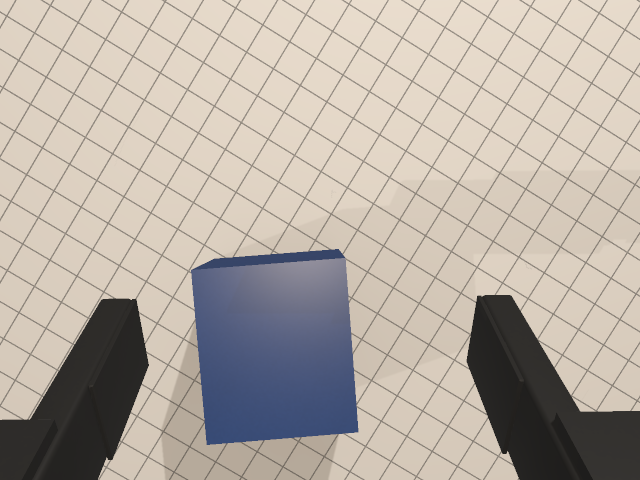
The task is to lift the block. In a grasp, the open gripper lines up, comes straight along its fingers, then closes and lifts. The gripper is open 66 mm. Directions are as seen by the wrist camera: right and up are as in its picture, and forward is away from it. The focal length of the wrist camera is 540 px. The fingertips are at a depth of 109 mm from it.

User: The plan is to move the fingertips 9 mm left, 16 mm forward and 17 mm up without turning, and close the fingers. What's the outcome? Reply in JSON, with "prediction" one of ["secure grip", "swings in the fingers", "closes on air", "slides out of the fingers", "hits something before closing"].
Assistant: {"prediction": "slides out of the fingers"}

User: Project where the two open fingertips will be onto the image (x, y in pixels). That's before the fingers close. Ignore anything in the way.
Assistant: [128, 248] and [414, 246]

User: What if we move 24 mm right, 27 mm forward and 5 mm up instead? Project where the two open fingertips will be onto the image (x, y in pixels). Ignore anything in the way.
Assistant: [273, 295] and [536, 292]

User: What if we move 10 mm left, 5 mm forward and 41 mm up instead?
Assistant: [102, 130] and [417, 129]

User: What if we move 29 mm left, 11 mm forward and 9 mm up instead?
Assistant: [27, 285] and [326, 282]

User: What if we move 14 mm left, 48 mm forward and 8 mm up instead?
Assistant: [149, 275] and [376, 273]

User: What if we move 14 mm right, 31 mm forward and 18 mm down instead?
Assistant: [236, 380] and [491, 377]

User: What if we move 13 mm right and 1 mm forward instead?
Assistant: [207, 332] and [532, 328]
